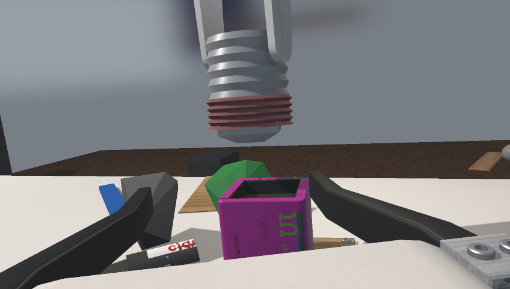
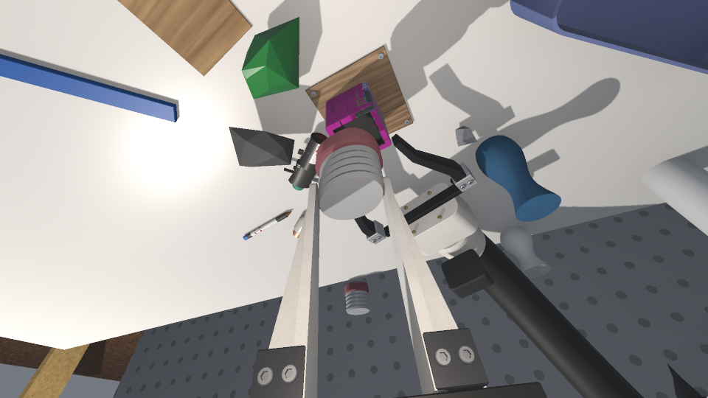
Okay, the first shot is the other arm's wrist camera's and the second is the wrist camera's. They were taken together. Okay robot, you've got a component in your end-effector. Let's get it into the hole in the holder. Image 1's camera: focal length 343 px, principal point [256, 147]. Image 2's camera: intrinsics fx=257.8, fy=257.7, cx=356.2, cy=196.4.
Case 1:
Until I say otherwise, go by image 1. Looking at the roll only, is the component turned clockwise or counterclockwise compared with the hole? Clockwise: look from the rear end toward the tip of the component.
counterclockwise

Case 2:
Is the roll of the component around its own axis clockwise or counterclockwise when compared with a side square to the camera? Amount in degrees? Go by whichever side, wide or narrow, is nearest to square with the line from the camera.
clockwise, 7°

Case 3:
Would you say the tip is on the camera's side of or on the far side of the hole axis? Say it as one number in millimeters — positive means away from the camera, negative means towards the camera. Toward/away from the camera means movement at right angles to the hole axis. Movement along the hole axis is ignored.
11

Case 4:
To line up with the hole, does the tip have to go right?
yes

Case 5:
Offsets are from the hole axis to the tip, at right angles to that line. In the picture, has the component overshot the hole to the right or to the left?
It has overshot to the left.

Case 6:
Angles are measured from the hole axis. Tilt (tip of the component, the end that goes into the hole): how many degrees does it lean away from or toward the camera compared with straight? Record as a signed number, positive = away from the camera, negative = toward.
-4°

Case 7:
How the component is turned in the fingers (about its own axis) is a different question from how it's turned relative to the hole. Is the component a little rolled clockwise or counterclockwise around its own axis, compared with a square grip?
counterclockwise
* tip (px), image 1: [252, 141]
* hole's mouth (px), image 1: [266, 187]
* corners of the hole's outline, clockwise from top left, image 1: [244, 180], [299, 179], [294, 197], [229, 198]
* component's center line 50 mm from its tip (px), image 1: [246, 50]
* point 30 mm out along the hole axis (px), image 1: [262, 133]
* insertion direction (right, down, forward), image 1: [0.08, 0.98, 0.16]
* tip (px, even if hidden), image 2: [348, 150]
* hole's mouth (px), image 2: [359, 137]
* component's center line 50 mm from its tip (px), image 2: [350, 192]
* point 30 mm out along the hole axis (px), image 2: [363, 158]
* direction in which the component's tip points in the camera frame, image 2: [-0.06, -0.67, 0.74]
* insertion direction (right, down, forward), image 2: [-0.08, -0.71, 0.70]
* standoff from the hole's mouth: 24 mm
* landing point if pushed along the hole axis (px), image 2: [346, 132]
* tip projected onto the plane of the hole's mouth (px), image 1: [256, 183]

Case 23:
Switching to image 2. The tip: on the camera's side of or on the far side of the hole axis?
camera's side

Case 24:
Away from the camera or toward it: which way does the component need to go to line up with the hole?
away
